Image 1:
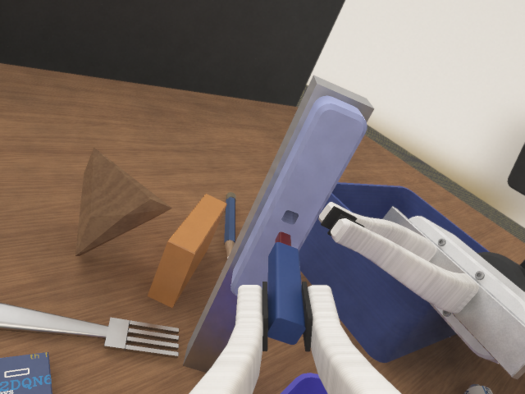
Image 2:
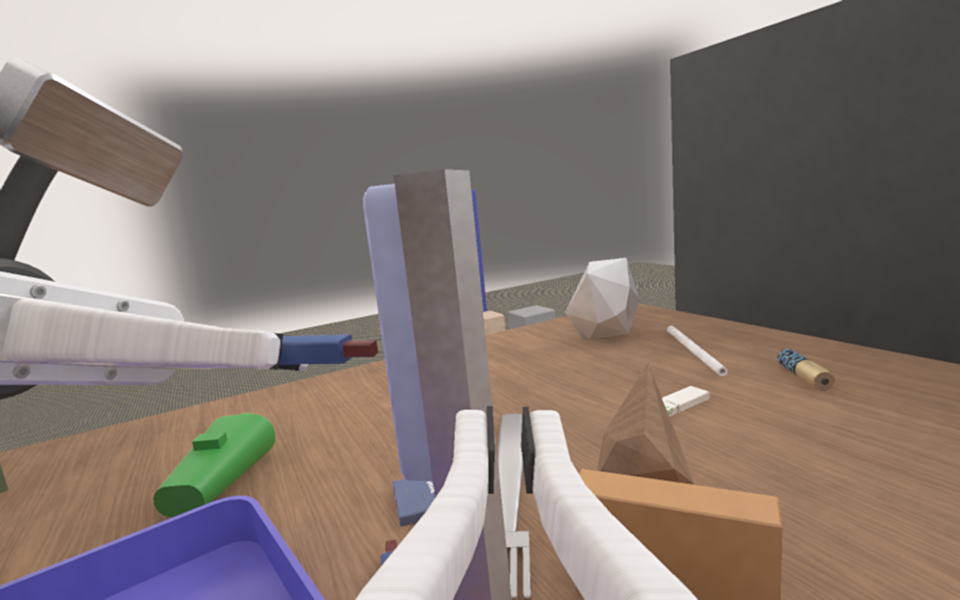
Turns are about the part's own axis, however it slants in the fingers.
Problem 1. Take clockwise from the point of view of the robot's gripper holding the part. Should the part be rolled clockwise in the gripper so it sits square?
No
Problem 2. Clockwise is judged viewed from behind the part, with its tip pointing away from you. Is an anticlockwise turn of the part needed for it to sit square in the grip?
Yes
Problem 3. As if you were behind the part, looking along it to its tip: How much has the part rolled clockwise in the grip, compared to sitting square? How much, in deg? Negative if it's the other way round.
22.3
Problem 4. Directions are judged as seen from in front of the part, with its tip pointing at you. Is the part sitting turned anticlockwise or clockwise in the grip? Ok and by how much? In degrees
22.3 degrees anticlockwise
